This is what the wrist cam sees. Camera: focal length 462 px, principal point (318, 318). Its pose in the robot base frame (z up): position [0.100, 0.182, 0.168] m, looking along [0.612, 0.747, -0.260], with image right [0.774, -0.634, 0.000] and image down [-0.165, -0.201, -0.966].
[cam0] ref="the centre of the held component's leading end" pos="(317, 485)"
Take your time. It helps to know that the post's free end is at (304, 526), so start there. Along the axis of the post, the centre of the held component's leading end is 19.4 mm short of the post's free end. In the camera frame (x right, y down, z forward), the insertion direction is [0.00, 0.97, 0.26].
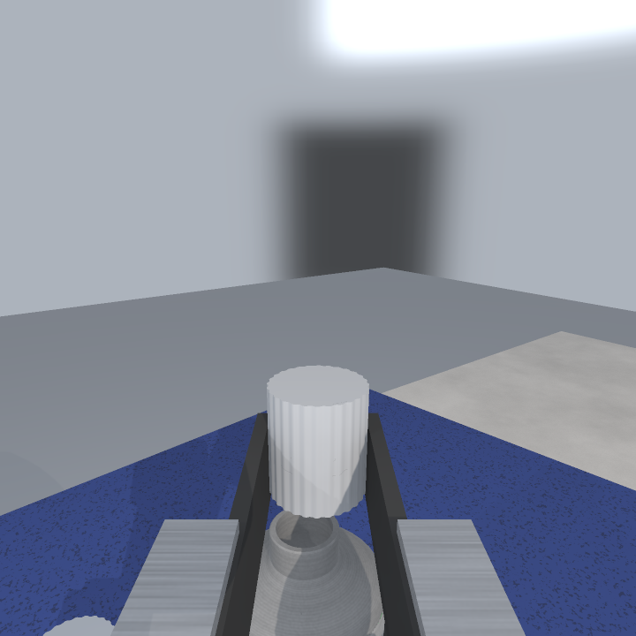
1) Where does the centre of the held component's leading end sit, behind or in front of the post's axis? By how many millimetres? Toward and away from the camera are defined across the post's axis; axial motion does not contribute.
6.7 mm in front

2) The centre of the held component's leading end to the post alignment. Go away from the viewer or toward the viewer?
Away

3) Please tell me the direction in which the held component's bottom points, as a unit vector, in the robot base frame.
[0.00, 0.01, -1.00]

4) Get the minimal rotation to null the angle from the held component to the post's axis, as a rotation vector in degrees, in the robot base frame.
[0, 0, 0]

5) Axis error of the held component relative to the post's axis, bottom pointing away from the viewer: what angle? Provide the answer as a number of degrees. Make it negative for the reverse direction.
0

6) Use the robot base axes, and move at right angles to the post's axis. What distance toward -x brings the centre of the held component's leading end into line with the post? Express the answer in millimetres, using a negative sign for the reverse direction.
-1.0

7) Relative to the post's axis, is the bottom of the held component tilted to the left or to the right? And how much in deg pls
0 deg

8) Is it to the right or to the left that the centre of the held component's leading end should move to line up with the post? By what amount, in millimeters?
4.0 mm left

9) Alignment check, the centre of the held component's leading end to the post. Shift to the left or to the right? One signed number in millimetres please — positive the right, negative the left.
-4.0

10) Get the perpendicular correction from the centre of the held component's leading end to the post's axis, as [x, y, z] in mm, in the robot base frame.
[1.0, 7.8, 0.0]

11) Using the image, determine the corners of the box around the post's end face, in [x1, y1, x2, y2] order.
[270, 504, 338, 551]

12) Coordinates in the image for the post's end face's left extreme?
(270, 527)

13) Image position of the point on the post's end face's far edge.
(304, 504)

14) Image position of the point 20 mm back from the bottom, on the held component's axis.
(317, 422)

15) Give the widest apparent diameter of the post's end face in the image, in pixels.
67

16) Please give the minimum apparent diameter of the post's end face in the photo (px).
47

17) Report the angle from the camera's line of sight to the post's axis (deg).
51

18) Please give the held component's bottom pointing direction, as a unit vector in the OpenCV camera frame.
[0.00, 0.96, 0.26]

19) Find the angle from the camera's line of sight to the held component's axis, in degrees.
55

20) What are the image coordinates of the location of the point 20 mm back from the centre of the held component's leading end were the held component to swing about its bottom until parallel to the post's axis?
(317, 422)

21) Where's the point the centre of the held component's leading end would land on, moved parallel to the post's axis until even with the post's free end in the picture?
(317, 542)
